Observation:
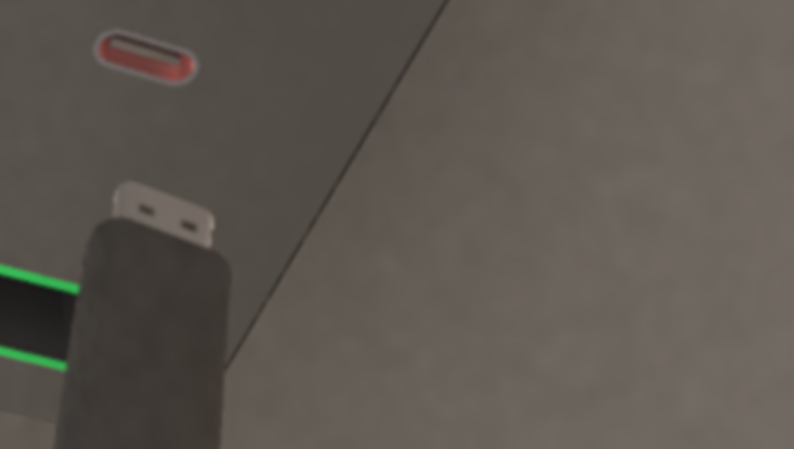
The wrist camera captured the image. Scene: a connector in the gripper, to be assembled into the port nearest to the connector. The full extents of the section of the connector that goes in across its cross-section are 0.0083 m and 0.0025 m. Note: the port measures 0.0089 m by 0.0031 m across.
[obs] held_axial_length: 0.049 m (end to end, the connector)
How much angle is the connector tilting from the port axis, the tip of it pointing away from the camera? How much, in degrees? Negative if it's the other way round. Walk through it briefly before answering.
If it were straight, the connector would be seen about 39° from end-on
It's seen about 36° from end-on
Its tail end leans 39 - 36 = 3° closer to the camera, so its tip points farther from the camera
Final answer: +3
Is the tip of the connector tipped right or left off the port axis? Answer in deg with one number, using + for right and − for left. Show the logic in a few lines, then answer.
Tip at (164, 204)
20 mm back along its center line: (146, 367)
If it were straight, that would be at (187, 376)
The difference has a component of 39.1 px left
At about 13.68 px/mm, that's 39.1 / 13.68 = 2.9 mm
Its tail end leans asin(2.9 / 20) = 8° that way, so its tip points right
Final answer: +8
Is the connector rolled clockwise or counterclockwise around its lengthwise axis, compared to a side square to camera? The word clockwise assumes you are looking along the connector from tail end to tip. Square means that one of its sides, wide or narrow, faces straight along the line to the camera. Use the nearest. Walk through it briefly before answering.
Across its tip, its midline runs from (117, 187) to (210, 222)
Square to the camera, that would run from (114, 199) to (214, 210)
So it's rolled about 18° clockwise
Final answer: Clockwise
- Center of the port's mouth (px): (146, 57)
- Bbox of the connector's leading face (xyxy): [116, 179, 212, 229]
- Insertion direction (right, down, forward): [-0.07, -0.70, 0.71]
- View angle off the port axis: 34 degrees
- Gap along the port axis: 20.9 mm
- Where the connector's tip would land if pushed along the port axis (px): (145, 58)
